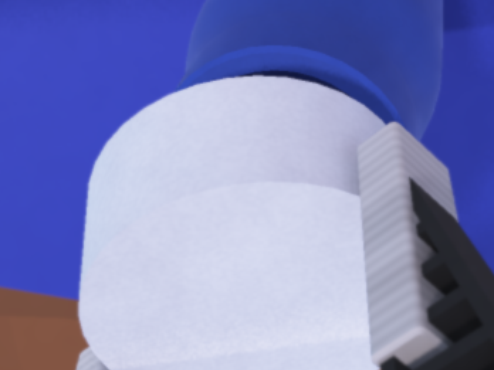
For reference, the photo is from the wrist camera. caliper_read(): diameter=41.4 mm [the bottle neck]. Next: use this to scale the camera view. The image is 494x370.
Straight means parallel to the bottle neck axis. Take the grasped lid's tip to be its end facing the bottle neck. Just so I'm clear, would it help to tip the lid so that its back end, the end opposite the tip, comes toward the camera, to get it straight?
Yes

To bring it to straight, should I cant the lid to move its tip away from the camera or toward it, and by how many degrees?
Tip away from the camera, 12°

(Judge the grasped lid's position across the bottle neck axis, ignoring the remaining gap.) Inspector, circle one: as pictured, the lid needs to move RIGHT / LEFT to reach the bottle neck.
Right

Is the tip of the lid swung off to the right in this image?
No.

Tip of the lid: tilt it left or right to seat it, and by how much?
Right by 17°

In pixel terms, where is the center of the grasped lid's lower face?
(250,197)

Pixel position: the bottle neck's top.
(281,170)

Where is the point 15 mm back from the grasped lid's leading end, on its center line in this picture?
(257,277)

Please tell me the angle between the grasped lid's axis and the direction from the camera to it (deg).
46

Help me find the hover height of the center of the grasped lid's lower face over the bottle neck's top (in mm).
9.8

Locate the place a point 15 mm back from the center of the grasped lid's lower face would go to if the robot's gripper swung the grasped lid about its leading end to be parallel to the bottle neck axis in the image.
(230,253)

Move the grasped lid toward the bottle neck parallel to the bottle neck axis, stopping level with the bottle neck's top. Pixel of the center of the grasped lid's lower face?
(261,165)
